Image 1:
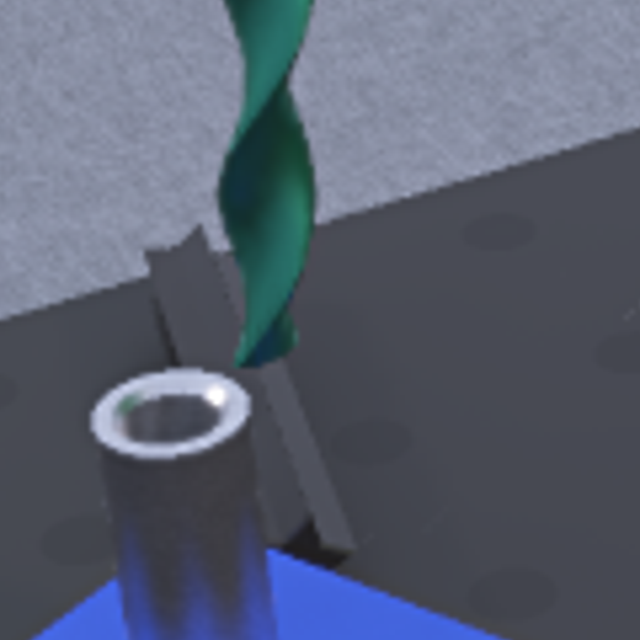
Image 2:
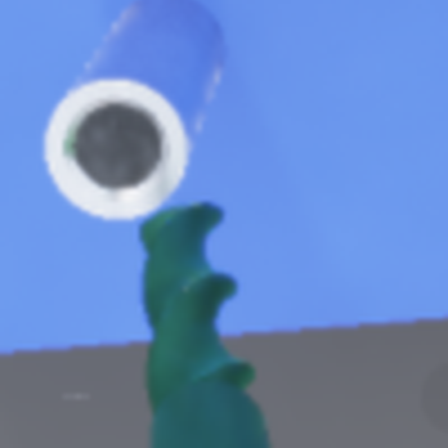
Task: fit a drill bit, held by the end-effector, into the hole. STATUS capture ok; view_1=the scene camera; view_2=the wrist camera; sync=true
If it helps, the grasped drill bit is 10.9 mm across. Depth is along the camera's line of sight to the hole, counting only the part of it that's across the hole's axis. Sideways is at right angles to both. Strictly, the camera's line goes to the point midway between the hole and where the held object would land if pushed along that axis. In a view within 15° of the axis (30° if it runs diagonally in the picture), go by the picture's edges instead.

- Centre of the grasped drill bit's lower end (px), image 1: (266, 350)
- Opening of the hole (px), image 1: (170, 412)
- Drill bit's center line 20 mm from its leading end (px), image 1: (266, 187)
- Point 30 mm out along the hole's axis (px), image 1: (137, 181)
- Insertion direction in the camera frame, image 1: [0.01, 0.85, 0.52]
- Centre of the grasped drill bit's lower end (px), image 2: (181, 223)
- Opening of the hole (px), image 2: (116, 149)
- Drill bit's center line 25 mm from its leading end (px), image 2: (189, 288)
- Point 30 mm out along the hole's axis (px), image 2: (81, 217)
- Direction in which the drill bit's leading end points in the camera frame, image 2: [0.00, -0.38, 0.92]
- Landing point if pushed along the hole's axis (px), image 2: (186, 208)
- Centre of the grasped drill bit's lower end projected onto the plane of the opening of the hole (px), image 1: (272, 399)
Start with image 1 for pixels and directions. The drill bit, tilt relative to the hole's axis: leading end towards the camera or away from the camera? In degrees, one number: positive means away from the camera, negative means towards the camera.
-5
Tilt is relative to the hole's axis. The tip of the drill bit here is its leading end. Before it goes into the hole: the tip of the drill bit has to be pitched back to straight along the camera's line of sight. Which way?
Away from the lens
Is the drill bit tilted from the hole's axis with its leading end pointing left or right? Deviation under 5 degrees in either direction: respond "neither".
Left
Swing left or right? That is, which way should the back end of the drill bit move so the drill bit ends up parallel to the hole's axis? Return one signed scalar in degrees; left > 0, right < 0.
6
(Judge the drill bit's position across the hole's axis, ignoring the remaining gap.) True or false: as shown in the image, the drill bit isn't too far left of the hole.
True
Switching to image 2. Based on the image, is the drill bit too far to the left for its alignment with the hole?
No
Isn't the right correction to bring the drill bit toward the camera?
Yes
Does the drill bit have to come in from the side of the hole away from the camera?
Yes
